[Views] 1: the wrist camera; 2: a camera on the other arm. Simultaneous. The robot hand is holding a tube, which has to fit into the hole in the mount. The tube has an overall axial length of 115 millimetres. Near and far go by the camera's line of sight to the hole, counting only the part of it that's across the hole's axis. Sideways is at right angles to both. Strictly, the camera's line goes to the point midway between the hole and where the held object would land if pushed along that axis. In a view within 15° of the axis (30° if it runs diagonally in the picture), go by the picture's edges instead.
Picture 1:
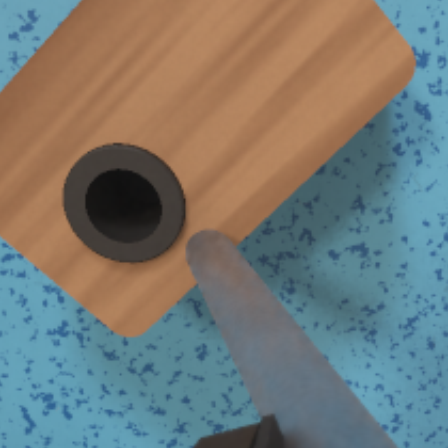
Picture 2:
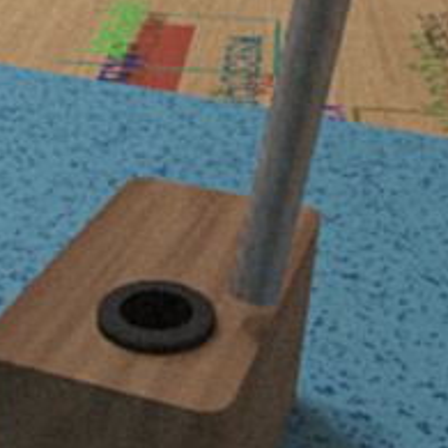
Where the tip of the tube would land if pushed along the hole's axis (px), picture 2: (251, 312)
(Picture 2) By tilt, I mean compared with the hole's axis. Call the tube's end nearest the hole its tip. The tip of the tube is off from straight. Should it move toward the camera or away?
away
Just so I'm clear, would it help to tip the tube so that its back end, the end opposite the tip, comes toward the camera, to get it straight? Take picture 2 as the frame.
Yes
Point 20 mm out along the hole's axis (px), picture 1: (99, 238)
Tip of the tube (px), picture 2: (252, 296)
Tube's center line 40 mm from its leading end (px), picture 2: (306, 65)
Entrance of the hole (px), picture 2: (156, 309)
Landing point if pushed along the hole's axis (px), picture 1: (211, 247)
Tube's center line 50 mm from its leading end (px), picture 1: (258, 331)
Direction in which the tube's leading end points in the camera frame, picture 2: [-0.17, 0.92, 0.36]
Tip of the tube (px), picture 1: (209, 253)
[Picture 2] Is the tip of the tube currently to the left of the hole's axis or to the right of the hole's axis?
Right
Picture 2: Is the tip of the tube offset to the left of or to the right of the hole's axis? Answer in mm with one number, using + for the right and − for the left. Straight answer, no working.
+16.8
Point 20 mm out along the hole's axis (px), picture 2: (160, 208)
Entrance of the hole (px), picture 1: (123, 206)
